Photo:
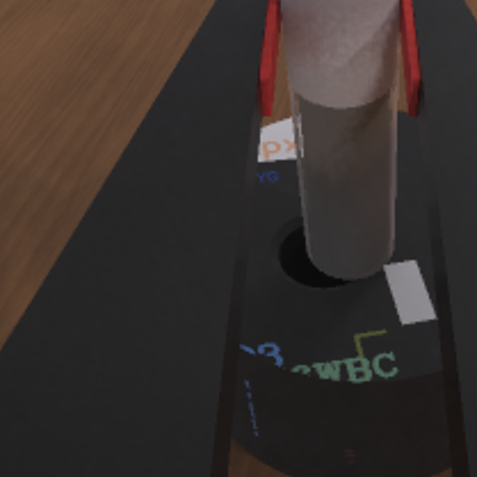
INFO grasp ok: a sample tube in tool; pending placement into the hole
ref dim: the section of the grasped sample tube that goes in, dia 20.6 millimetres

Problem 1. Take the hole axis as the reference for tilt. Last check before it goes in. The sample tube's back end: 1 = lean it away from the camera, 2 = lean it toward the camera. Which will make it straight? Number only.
1
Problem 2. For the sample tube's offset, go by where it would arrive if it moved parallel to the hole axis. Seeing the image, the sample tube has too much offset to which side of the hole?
The right
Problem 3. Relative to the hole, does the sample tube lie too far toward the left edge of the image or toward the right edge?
It lies too far toward the right edge.
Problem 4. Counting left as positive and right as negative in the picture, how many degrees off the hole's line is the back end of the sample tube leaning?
2°
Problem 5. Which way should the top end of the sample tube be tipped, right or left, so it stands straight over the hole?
It should be tipped right.
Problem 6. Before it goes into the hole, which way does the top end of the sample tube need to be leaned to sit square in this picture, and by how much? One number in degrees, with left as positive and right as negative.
-2°
